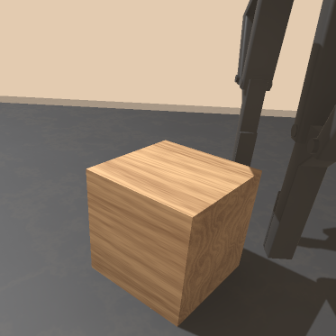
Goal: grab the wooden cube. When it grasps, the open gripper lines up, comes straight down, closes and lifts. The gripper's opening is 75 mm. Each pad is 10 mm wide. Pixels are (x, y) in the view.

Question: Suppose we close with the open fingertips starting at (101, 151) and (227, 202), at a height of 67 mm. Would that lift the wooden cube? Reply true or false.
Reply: false
